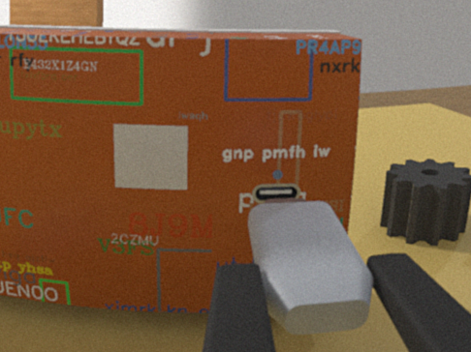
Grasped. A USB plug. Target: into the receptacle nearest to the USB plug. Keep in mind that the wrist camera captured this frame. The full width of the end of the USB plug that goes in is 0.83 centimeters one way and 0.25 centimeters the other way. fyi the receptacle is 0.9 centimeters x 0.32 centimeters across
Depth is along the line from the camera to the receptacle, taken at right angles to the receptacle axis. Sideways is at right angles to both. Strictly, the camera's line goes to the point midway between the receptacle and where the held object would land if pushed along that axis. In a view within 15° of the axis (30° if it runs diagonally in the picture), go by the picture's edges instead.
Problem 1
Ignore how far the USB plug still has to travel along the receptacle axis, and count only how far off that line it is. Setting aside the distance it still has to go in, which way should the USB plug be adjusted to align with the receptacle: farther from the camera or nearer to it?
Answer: Farther
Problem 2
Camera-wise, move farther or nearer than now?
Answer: Farther
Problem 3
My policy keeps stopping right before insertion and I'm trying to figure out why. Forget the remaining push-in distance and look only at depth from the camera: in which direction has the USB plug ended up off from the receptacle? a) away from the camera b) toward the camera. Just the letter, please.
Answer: b
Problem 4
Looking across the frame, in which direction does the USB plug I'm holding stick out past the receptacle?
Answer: To the right.
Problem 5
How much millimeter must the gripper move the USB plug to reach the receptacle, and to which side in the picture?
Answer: 1 mm to the left
